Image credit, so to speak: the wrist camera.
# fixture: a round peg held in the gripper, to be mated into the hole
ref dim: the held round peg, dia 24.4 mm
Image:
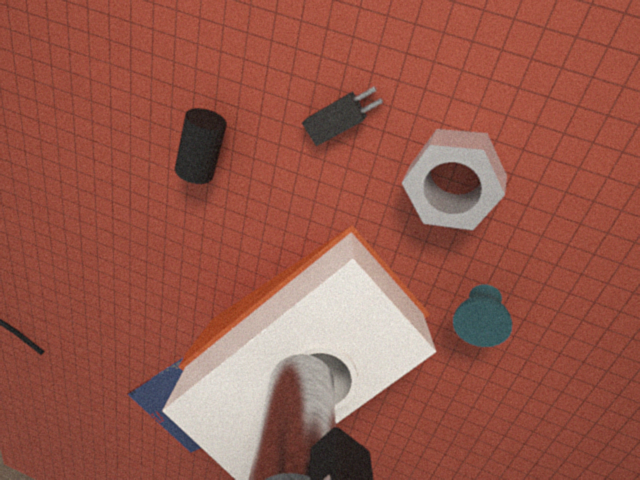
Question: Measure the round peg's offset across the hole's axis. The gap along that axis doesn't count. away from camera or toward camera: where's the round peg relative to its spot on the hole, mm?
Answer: toward camera, 6 mm

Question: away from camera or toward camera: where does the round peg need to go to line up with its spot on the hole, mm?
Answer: away from camera, 6 mm

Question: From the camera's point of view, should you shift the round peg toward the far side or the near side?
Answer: The far side

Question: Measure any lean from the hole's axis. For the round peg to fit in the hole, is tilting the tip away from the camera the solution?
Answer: No

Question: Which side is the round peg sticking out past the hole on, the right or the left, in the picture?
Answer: left

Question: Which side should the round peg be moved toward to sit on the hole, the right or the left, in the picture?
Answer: right
